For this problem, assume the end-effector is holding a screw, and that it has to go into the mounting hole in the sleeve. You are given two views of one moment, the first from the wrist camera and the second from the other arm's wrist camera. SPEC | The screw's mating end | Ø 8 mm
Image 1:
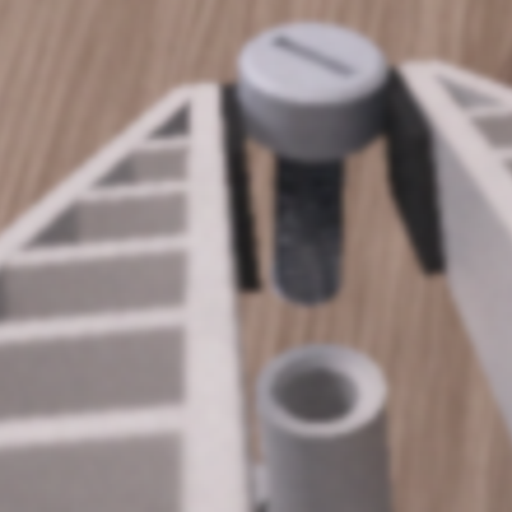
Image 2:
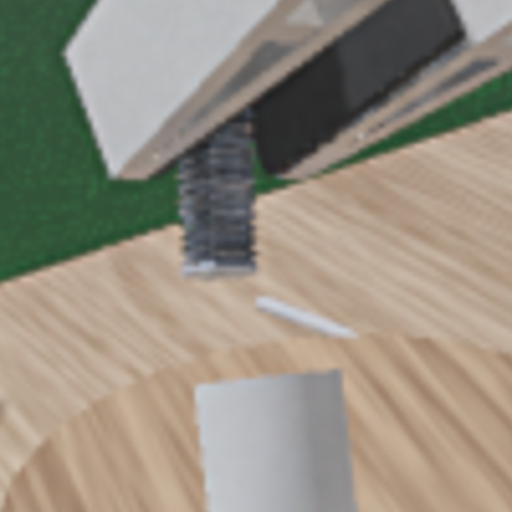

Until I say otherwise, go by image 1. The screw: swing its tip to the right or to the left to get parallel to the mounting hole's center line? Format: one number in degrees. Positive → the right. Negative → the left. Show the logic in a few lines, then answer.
Tip at [306, 285]
20 mm back along its center line: [311, 132]
If it were straight, that would be at [291, 133]
The difference has a component of 19.4 px to the right
At about 9.5 px/mm, that's 19.4 / 9.5 = 2.0 mm
Its back end leans asin(2.0 / 20) = 6° that way, so its tip points to the left
=> 6

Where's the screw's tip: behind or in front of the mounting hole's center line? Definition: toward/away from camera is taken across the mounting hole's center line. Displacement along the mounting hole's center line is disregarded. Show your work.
Image 1: tip at [306, 285], mounting hole at [319, 388]
Image 2: tip at [220, 274], mounting hole at [267, 377]
Let g be the gap along the axis, d the offset away from image 1's camera, and s the offset to the right in image 1
s ≈ -0.5 mm
In image 1 it looks 10.9 mm out along the axis: 0.74 g + 0.67 d = 10.9
In image 2 it looks 10.7 mm out along the axis: 1.0 g - 0.01 d - 0.01 s = 10.7
Solving: g = 10.7 mm, d = 4.4 mm
=> Behind

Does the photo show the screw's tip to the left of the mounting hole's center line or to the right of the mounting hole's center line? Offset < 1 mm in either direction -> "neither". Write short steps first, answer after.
Tip at [306, 285], mounting hole at [319, 388]
Gap along the axis ≈ 10.7 mm
Pushed straight in, it lands at [313, 361]
Its miss has a component of 4.1 px to the left
Scale that way ≈ 8.97 px/mm
Offset = 4.1 / 8.97 = 0.5 mm
=> neither

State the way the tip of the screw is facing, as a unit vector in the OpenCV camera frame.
[0.02, 0.91, 0.41]

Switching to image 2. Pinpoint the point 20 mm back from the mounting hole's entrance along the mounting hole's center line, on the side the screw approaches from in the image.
[243, 174]

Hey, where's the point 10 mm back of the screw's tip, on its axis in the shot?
[216, 175]

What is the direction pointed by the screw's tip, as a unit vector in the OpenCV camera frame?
[0.04, 1.00, -0.08]

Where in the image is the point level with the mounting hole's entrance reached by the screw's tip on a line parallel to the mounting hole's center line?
[233, 382]

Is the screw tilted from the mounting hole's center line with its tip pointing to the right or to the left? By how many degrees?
4 degrees left
